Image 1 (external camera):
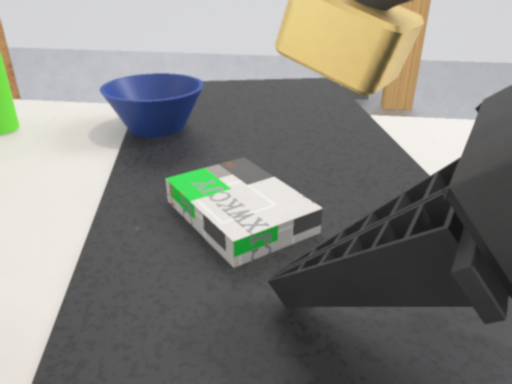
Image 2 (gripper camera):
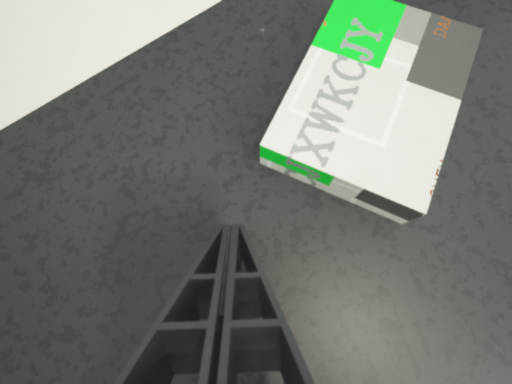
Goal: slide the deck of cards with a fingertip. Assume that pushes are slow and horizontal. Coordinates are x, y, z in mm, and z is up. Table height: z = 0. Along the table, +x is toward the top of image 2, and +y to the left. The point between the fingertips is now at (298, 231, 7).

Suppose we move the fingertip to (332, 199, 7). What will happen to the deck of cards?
It slides along with almost no turn.

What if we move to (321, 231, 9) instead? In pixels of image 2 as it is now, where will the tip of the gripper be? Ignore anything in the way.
(234, 178)

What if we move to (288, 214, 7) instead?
(281, 269)
